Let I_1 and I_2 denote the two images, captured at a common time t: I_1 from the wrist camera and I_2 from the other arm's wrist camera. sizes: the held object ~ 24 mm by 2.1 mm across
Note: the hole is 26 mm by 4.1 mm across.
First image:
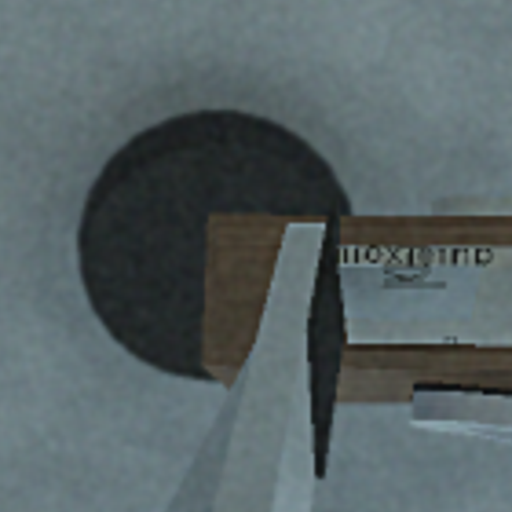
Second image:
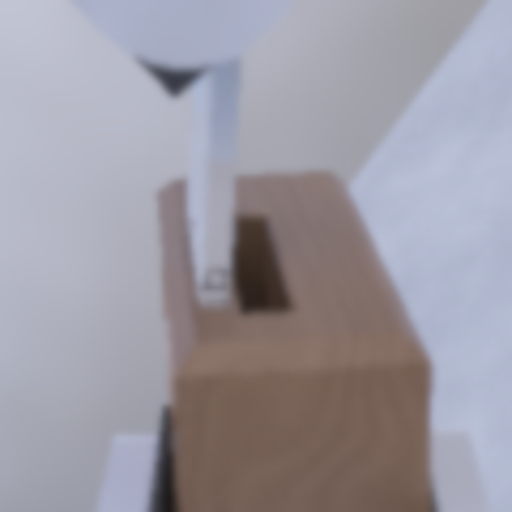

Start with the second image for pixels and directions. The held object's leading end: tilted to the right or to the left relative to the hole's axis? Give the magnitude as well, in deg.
5° left
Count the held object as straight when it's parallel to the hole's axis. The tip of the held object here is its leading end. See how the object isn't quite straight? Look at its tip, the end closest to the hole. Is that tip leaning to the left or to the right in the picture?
Left
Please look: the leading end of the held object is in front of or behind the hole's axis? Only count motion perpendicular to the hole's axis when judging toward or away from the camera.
In front
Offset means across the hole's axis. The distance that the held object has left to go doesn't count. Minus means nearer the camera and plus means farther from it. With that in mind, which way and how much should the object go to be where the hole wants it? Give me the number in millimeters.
+1.8 mm
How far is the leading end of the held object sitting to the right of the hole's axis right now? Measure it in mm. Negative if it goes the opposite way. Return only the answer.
-4.0
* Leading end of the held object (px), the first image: (449, 336)
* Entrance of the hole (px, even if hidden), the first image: (435, 304)
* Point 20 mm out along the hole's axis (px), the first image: (436, 270)
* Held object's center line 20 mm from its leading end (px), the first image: (456, 290)
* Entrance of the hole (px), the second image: (254, 259)
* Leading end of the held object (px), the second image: (206, 254)
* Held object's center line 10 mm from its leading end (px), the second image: (211, 137)
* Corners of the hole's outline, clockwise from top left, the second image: (220, 215), (265, 213), (294, 310), (240, 313)
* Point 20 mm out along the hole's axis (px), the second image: (246, 24)
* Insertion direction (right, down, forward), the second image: [0.03, 0.92, 0.40]
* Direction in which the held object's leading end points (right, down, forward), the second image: [-0.06, 0.91, 0.42]
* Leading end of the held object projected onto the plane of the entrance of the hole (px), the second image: (206, 267)
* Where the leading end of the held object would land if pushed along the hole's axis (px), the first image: (448, 337)
